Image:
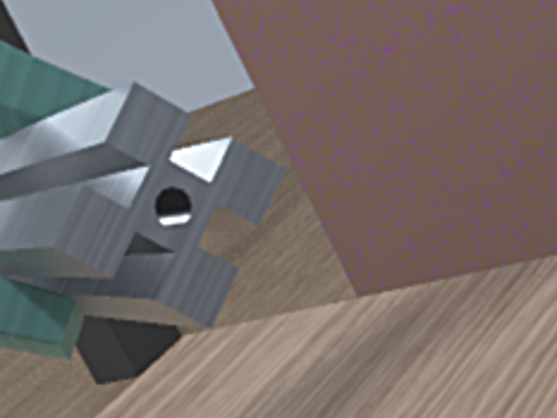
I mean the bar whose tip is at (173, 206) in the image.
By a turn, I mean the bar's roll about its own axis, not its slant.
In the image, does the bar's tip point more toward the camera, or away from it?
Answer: Toward
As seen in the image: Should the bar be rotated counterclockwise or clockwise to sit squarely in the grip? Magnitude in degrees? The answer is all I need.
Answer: 7.3° counterclockwise
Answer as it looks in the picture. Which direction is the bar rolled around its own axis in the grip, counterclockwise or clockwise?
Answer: Clockwise
